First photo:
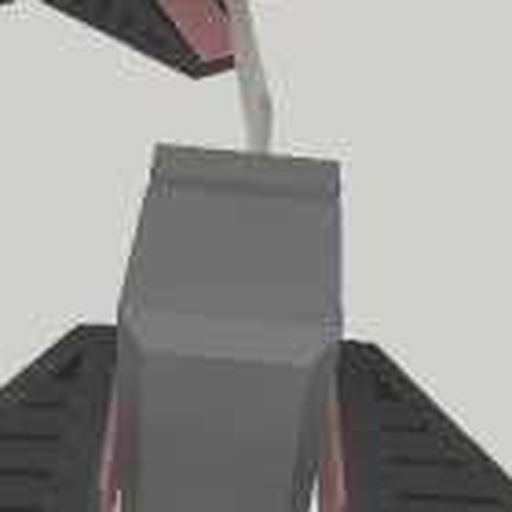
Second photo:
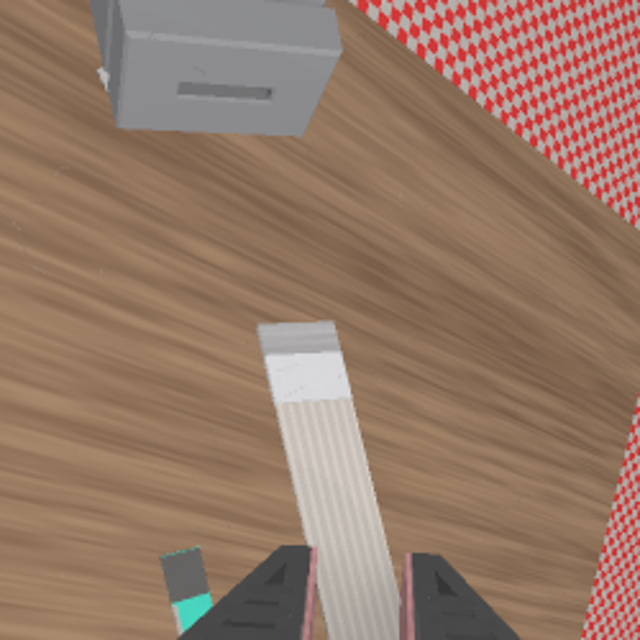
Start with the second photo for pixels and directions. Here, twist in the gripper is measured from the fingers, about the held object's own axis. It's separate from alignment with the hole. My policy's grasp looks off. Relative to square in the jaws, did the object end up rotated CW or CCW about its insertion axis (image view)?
CW
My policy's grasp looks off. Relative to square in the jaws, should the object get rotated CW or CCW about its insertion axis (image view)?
CCW
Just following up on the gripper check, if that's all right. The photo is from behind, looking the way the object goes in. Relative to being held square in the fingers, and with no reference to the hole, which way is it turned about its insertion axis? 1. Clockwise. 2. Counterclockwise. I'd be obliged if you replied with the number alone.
1
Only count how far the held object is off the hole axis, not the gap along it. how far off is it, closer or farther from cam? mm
farther, 3 mm
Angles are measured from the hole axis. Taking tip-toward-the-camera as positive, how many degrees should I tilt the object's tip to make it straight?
9 degrees
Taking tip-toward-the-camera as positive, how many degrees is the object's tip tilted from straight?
-9 degrees
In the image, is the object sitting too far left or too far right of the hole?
Right
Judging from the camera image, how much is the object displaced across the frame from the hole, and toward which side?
3 mm toward the right
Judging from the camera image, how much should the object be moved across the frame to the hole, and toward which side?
3 mm toward the left
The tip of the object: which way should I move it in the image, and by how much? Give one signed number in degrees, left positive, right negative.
-2°
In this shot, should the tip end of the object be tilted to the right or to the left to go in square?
It should be tilted to the right.
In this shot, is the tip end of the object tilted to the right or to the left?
It's tilted to the left.
